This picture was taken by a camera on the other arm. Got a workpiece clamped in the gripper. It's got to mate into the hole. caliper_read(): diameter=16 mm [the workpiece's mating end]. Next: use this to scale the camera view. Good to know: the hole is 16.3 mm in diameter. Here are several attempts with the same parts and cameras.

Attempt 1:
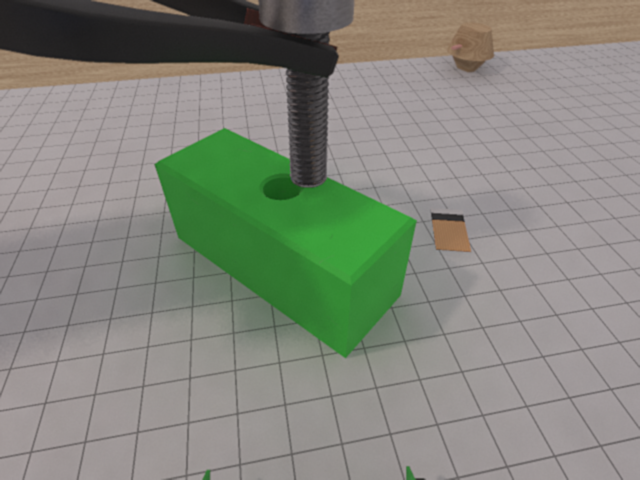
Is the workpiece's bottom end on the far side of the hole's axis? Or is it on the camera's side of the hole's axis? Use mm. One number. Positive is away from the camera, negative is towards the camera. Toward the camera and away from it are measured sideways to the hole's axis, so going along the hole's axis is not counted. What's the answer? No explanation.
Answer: 4.8
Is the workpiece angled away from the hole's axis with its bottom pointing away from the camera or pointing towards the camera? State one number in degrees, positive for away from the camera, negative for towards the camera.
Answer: 1

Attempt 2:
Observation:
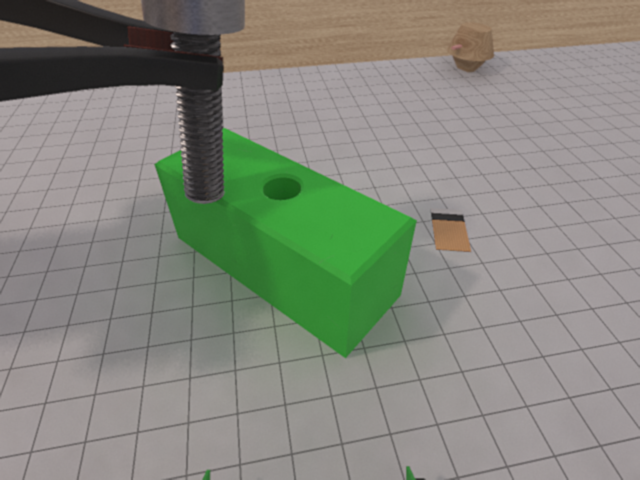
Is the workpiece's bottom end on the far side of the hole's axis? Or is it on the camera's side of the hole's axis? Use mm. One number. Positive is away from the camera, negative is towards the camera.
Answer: -0.2
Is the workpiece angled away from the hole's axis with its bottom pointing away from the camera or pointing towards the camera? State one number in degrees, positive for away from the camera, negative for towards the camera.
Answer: -4

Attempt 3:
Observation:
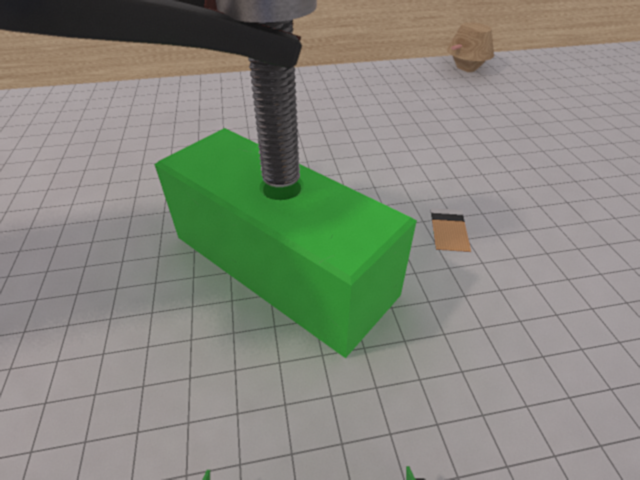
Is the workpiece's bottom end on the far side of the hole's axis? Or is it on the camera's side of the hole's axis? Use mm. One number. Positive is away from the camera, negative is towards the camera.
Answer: 0.0
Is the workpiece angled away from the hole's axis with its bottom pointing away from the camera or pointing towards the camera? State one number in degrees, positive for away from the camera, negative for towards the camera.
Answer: 0
